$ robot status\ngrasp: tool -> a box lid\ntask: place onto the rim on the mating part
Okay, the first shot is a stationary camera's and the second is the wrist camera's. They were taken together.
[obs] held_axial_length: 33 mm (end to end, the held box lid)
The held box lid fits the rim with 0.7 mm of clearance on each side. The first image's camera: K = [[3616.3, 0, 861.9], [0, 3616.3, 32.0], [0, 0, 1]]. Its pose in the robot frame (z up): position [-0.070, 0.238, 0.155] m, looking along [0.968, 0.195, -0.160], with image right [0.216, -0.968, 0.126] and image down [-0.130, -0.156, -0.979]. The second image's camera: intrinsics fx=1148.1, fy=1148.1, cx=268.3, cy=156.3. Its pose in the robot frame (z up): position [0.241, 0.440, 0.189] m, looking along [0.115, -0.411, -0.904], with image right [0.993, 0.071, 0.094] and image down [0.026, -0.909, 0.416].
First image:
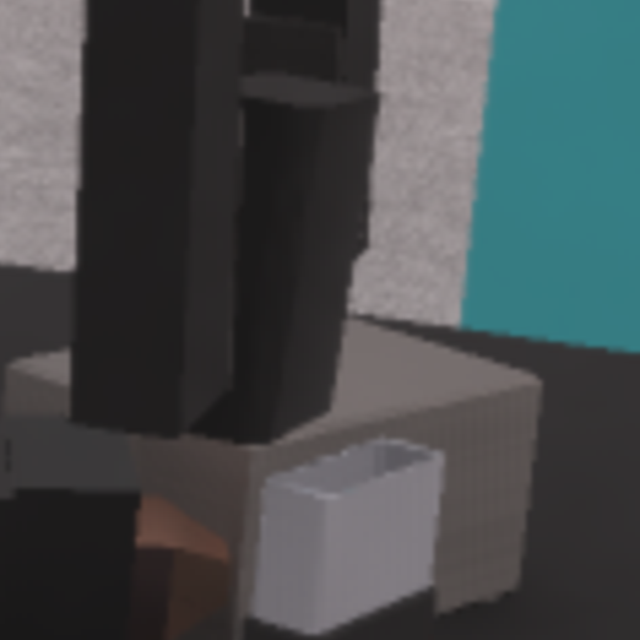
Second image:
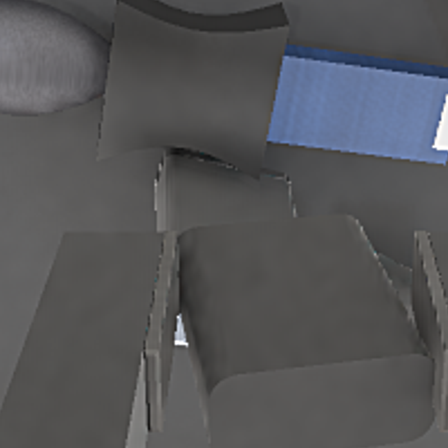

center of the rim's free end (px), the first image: (357, 466)
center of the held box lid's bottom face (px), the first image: (241, 417)
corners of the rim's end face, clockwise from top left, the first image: (260, 480), (383, 436), (449, 454), (328, 499)
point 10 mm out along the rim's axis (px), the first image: (367, 368)
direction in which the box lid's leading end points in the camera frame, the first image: [-0.17, 0.98, 0.06]
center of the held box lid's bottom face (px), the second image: (268, 258)
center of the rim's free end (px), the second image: (241, 332)
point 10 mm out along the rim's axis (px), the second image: (247, 373)
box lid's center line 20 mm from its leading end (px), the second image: (299, 342)
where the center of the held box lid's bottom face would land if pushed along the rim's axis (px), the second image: (266, 251)
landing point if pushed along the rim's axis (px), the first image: (240, 435)

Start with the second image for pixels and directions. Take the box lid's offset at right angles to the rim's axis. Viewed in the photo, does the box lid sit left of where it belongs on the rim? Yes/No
No

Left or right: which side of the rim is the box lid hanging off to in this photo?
right

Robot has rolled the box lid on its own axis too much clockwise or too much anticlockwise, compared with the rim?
anticlockwise

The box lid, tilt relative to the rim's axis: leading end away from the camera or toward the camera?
toward

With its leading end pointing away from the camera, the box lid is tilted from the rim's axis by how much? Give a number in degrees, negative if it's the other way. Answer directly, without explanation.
-2

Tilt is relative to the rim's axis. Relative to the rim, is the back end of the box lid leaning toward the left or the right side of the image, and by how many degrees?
Toward the right side, 6 degrees

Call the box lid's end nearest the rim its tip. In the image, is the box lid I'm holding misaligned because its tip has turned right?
No

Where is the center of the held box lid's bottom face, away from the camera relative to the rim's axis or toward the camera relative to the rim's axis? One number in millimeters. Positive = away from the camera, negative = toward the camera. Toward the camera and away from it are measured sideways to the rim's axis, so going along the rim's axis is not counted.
-12.6

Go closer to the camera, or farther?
Farther.

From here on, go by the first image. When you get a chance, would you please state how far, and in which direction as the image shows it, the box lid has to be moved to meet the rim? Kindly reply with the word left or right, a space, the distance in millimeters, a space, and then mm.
right 11.7 mm

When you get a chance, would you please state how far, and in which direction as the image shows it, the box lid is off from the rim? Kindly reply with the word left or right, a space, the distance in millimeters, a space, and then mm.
left 11.7 mm

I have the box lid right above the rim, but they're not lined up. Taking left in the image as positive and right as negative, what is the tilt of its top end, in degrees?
-3°

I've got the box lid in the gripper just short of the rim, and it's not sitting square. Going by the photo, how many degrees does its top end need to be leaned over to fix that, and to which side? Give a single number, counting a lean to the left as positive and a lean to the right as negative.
3°
